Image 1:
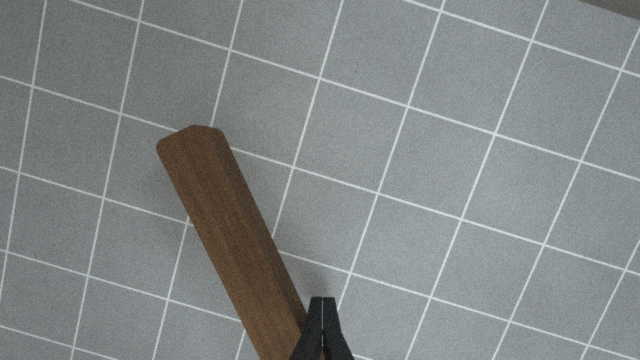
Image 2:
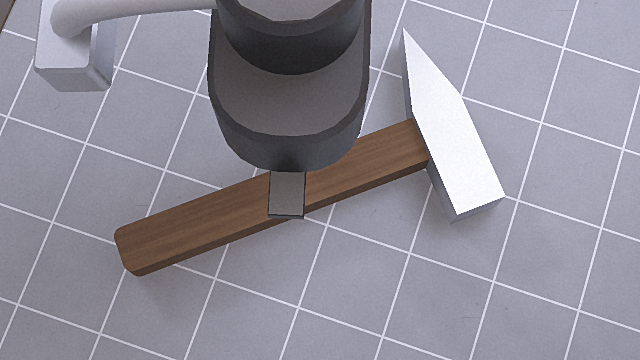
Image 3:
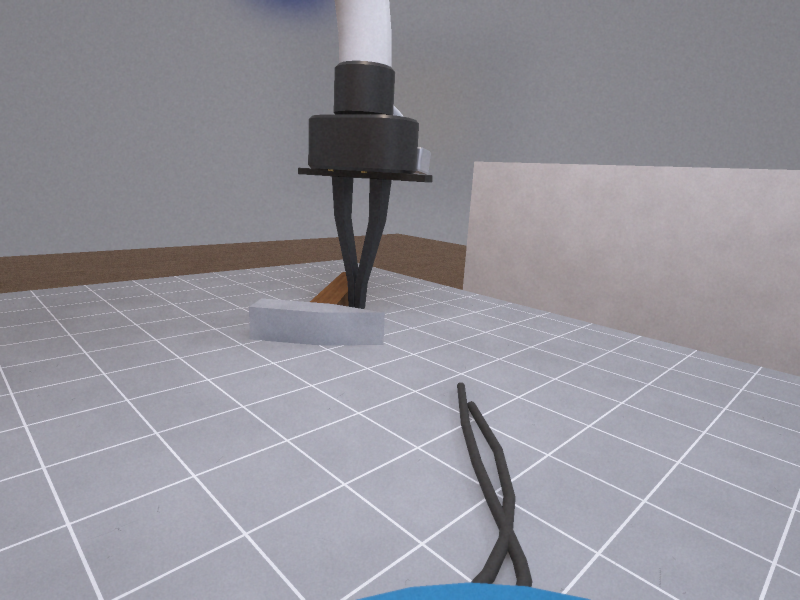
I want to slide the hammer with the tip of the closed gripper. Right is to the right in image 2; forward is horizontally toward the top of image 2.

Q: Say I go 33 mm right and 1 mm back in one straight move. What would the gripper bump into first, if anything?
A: The hammer
